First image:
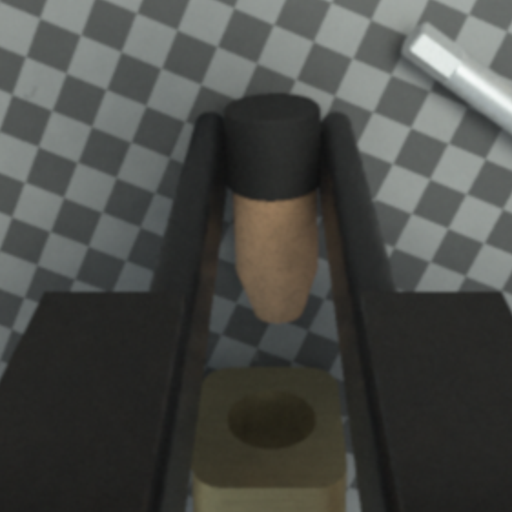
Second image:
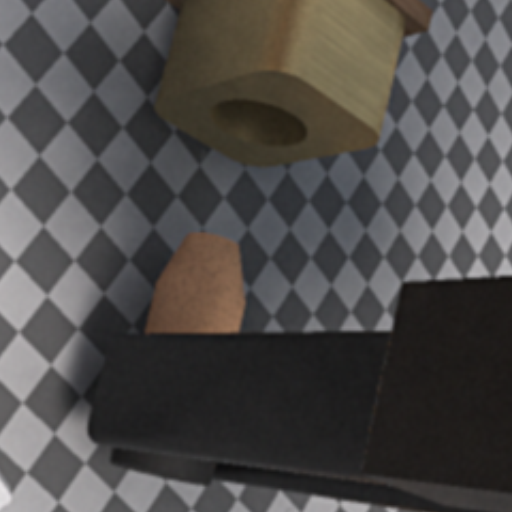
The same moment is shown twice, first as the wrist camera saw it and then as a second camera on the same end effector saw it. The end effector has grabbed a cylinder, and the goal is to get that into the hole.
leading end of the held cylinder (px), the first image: (278, 309)
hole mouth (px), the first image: (271, 418)
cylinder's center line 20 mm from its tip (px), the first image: (275, 222)
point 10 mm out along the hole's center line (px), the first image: (271, 378)
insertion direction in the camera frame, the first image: [0.00, 0.96, 0.28]
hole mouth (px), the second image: (258, 123)
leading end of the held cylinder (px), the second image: (212, 241)
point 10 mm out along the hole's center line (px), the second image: (246, 172)
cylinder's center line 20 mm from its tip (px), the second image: (189, 344)
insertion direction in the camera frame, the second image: [0.24, -0.95, 0.18]
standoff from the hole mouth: 24 mm
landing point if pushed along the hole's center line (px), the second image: (242, 123)
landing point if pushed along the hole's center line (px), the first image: (278, 409)

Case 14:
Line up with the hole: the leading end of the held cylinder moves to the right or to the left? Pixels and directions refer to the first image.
left

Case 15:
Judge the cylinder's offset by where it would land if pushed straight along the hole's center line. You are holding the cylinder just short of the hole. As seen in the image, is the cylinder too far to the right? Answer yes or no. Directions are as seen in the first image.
Yes

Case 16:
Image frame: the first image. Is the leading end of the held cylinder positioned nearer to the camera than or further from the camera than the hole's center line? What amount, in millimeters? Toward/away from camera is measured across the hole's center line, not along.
3 mm further

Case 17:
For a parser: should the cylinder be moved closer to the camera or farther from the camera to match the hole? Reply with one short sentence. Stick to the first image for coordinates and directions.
It should be moved closer to the camera.

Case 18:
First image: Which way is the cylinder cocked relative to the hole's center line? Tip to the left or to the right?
right

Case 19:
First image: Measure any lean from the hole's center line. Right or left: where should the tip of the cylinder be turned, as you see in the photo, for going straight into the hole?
left
